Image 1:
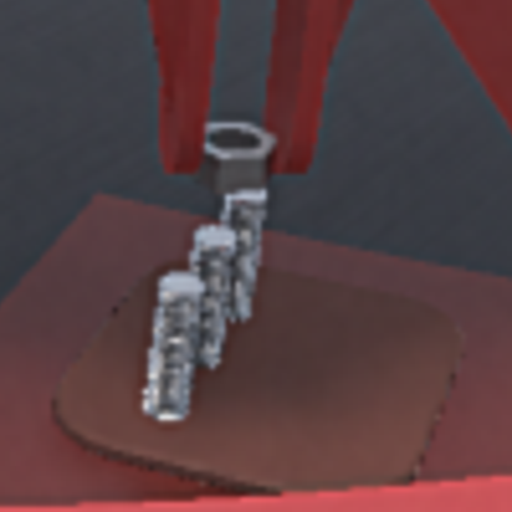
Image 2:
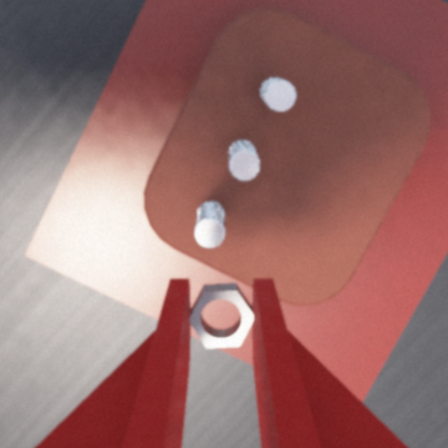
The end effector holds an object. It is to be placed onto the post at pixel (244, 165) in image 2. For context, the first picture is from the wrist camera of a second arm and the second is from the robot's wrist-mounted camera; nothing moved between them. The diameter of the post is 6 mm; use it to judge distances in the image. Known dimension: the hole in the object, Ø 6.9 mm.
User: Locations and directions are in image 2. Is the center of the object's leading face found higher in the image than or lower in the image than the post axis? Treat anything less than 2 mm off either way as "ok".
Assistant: Lower

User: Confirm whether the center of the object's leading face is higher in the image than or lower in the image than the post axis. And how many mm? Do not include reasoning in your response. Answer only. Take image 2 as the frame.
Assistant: Lower, 22.3 mm

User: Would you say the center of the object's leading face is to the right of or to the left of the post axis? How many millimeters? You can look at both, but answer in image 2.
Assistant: Left, 4.5 mm

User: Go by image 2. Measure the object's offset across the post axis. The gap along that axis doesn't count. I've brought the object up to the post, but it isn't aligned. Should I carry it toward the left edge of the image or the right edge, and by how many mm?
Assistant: The right edge, 4.5 mm
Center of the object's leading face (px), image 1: (229, 176)
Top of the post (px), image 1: (216, 235)
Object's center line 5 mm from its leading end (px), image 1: (233, 140)
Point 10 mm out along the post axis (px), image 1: (224, 171)
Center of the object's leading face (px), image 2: (221, 309)
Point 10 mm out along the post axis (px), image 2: (246, 173)
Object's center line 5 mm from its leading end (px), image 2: (221, 319)
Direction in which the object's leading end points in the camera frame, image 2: [0.00, -0.18, 0.98]
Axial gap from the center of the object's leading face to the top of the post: 20.5 mm
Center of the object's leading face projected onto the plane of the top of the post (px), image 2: (221, 277)
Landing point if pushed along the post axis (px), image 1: (210, 317)
